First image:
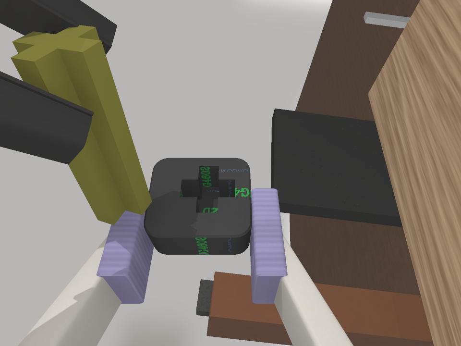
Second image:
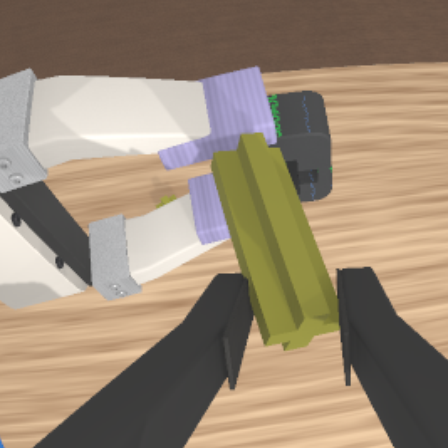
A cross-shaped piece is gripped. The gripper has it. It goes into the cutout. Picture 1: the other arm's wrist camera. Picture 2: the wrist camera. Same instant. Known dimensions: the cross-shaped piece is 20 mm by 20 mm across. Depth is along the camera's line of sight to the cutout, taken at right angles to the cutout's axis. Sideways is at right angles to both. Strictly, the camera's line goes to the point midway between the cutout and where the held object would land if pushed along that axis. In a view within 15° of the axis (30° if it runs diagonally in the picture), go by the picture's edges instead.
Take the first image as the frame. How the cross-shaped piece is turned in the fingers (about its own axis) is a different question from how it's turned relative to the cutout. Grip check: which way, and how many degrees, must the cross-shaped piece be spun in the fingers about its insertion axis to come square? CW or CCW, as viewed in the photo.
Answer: CCW 20°
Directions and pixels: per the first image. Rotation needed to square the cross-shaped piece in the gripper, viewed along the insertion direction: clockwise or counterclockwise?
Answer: Counterclockwise
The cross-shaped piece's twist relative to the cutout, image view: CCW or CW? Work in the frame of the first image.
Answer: CW
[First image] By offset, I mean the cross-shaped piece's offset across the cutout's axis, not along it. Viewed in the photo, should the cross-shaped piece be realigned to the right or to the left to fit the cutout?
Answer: Right
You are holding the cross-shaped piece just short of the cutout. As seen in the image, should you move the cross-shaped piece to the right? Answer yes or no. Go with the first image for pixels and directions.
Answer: Yes
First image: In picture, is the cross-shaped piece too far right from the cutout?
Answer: No
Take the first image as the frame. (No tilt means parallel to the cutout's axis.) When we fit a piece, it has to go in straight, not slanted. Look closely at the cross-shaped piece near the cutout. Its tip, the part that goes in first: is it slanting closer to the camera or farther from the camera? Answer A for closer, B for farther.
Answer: A
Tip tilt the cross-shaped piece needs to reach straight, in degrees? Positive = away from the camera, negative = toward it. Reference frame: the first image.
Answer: +11°
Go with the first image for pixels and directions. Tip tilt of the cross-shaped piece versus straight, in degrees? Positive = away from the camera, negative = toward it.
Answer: -11°
